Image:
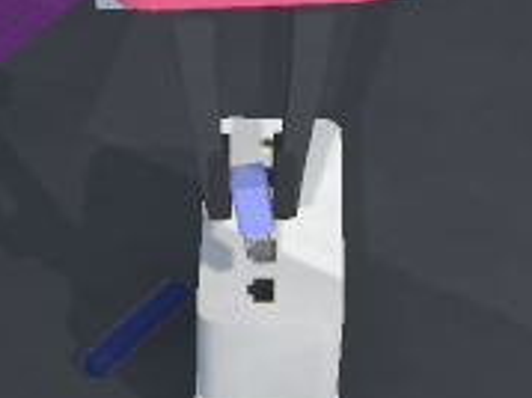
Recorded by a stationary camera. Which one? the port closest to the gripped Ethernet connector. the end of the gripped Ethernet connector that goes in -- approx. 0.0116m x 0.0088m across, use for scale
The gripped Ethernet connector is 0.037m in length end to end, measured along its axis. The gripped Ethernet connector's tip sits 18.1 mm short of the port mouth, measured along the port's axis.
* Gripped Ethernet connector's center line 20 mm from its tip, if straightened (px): (264, 213)
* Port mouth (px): (263, 290)
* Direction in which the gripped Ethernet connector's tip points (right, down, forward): [0.26, 0.72, 0.64]
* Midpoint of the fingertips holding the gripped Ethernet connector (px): (251, 209)
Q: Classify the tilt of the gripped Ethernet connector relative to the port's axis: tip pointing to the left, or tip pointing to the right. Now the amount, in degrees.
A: 10° right
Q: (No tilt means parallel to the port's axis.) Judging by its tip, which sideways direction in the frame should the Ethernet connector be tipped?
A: Left
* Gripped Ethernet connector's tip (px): (263, 255)
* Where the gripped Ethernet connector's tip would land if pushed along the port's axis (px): (261, 291)
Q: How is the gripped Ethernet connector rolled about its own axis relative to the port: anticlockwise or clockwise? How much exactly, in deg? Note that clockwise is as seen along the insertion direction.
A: Unclear from this view: probably between 8° clockwise and 25° anticlockwise. A closer look or another angle would help.
